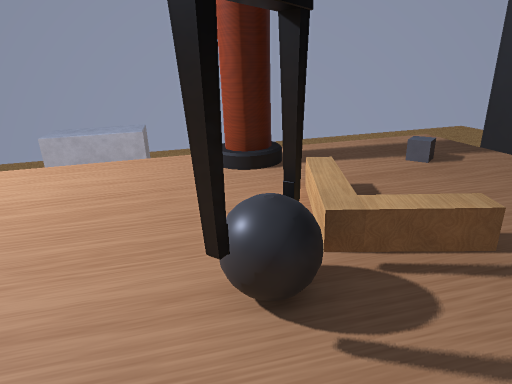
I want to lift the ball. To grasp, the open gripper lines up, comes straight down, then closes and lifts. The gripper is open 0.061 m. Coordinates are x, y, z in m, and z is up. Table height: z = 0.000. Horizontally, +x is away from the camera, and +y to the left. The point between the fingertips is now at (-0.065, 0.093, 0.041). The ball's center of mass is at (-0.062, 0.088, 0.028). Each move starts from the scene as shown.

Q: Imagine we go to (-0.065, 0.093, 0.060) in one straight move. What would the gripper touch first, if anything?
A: Nothing

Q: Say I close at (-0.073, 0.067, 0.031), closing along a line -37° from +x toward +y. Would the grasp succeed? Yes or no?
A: No

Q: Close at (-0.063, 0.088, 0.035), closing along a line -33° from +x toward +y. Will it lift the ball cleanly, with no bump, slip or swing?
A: Yes.
